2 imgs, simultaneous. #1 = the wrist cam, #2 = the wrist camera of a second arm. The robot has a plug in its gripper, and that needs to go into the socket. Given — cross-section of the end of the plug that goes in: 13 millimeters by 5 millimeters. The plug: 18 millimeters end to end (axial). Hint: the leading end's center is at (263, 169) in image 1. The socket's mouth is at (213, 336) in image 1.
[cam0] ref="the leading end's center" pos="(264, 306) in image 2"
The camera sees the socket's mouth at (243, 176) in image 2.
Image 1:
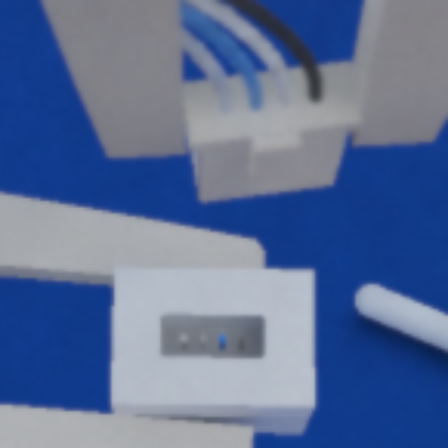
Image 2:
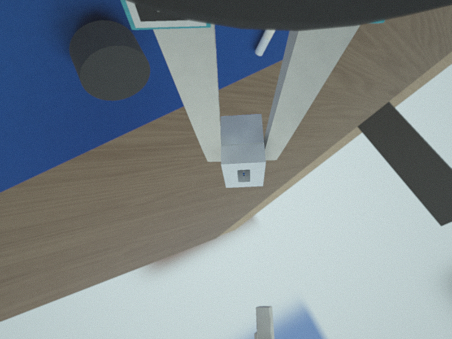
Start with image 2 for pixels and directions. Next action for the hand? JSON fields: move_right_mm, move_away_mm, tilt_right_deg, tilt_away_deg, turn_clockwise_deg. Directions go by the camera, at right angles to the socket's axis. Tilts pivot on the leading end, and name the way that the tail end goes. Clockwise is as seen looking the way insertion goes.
{"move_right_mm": -5.0, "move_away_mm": -4.4, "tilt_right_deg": 1, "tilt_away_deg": 0, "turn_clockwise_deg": 8}
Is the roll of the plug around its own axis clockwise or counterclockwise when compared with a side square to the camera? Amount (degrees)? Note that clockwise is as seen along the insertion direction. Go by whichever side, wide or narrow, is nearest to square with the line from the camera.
6° counterclockwise
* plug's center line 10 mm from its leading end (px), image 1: (267, 135)
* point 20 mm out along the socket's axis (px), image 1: (214, 299)
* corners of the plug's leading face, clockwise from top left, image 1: (192, 153), (326, 136), (334, 185), (199, 203)
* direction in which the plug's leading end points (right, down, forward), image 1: [0.03, 0.27, 0.96]
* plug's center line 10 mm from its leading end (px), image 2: (266, 337)
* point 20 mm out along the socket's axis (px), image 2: (246, 220)
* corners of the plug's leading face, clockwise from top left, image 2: (255, 306), (259, 305), (272, 305), (269, 307)
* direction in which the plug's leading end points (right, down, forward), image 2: [0.00, -0.90, 0.43]
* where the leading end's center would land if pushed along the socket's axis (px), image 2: (255, 179)
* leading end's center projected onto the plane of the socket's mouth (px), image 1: (246, 297)
